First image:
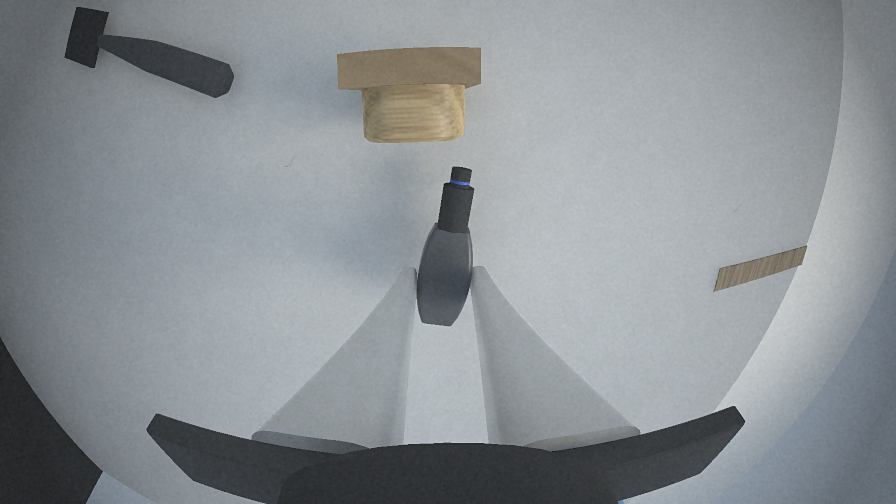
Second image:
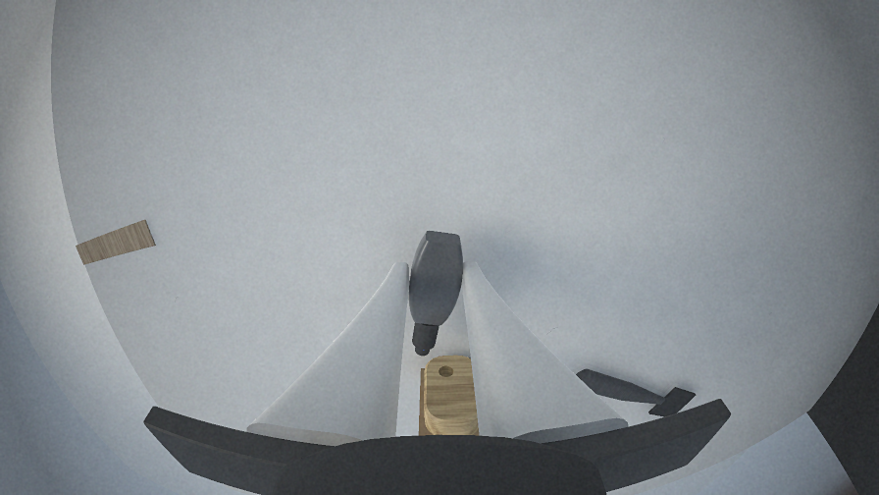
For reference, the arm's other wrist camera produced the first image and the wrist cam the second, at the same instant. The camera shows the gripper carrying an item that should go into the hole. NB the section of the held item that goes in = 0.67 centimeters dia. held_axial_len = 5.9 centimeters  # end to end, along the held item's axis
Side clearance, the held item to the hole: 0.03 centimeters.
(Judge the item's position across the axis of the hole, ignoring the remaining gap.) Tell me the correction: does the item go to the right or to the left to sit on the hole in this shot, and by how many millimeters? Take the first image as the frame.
To the left, 11.0 millimeters

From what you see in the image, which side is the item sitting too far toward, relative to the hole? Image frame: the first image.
The right

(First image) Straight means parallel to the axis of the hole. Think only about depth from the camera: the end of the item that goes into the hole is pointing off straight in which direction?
Away from the camera

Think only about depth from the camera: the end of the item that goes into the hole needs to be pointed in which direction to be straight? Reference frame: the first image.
Toward the camera

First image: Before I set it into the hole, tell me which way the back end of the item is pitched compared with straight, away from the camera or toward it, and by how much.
Toward the camera by 4°

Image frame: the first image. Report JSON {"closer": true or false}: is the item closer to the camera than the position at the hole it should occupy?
{"closer": false}

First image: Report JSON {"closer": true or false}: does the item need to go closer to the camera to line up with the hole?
{"closer": true}

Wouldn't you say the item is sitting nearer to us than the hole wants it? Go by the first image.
No

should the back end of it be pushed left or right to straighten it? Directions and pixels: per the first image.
right
